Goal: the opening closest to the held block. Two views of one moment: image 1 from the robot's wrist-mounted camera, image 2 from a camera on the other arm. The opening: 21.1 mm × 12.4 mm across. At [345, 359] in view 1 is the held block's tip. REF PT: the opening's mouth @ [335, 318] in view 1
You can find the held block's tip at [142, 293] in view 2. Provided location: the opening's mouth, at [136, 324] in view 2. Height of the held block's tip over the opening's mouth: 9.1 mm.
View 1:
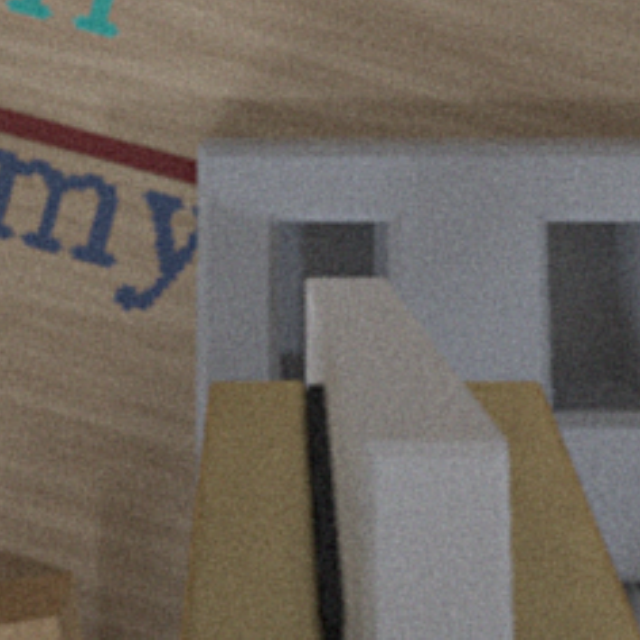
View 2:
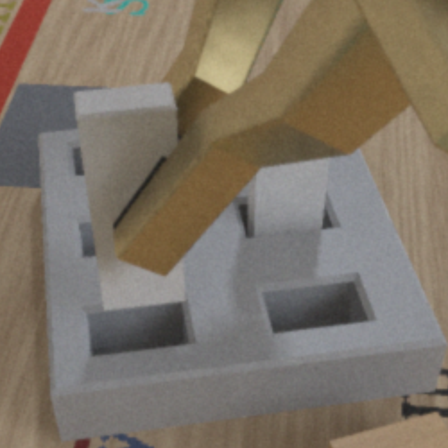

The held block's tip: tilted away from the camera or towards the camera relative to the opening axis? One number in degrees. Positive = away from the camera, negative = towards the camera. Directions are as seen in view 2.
0
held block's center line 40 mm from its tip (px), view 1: [415, 542]
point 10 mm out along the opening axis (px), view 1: [345, 342]
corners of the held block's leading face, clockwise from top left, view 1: [311, 282], [377, 282], [379, 437], [312, 437]
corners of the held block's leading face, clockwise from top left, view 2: [104, 286], [177, 278], [181, 300], [107, 310]
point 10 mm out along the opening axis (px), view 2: [133, 292]
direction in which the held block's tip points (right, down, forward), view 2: [0.02, 0.67, 0.74]
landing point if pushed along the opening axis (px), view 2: [145, 323]
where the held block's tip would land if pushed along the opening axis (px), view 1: [336, 336]
